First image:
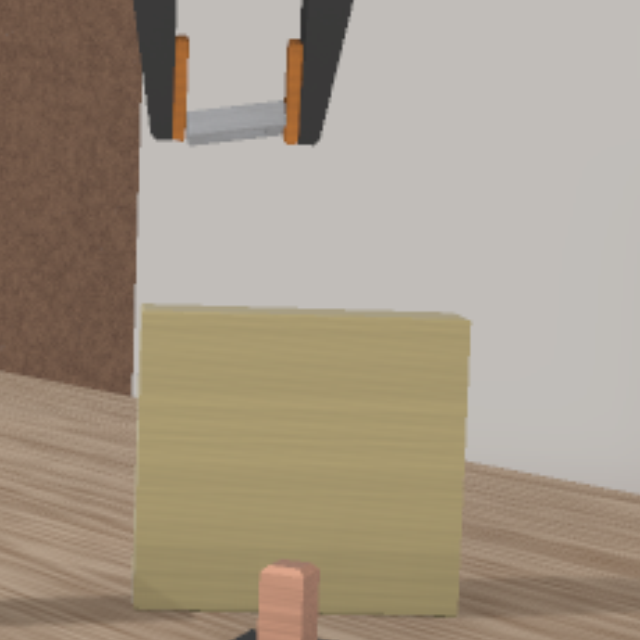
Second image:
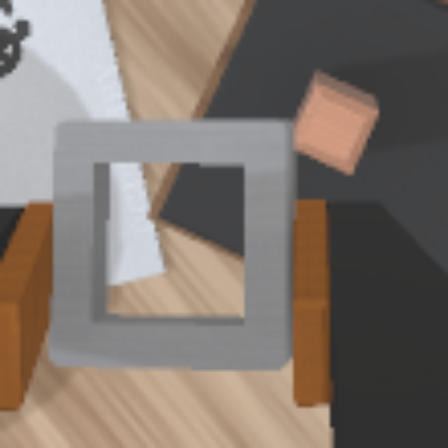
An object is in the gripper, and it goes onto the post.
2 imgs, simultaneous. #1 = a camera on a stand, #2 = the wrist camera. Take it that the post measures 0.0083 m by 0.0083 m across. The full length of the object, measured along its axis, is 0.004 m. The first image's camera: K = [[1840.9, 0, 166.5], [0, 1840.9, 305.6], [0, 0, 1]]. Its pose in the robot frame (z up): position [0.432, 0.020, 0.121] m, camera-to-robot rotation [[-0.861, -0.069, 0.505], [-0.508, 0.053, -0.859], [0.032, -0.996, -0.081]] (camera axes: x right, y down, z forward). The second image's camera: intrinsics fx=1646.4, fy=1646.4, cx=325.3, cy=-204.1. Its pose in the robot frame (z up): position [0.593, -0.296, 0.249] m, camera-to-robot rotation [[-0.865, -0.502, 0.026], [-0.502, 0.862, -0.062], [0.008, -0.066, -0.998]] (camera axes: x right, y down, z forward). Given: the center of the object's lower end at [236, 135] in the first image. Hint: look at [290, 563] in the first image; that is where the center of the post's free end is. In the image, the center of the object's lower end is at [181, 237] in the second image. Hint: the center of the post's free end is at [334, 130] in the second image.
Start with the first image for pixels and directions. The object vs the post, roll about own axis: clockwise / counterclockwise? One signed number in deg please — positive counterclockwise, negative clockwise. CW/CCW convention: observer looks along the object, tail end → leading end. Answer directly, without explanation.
25.1

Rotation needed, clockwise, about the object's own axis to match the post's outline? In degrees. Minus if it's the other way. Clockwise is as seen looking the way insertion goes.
25.1
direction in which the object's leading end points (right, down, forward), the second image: [0.14, 0.16, 0.98]
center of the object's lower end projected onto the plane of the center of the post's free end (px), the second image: [231, 110]
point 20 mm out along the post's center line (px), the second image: [336, 155]

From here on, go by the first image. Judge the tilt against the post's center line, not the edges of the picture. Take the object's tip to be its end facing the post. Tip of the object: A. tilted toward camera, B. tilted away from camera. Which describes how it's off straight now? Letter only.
A
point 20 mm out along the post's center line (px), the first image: [294, 453]
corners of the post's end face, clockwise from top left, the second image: [322, 98], [366, 118], [346, 162], [302, 142]
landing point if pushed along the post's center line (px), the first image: [221, 558]
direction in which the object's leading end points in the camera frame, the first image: [0.12, 0.99, -0.02]

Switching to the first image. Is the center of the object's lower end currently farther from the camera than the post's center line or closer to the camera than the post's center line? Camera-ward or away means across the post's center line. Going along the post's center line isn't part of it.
farther

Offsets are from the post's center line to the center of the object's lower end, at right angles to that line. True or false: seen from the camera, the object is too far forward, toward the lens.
False

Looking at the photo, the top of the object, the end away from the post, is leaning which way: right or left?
left

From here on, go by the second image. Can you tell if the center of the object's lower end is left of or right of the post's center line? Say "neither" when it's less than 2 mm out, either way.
left

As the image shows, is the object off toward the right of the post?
No
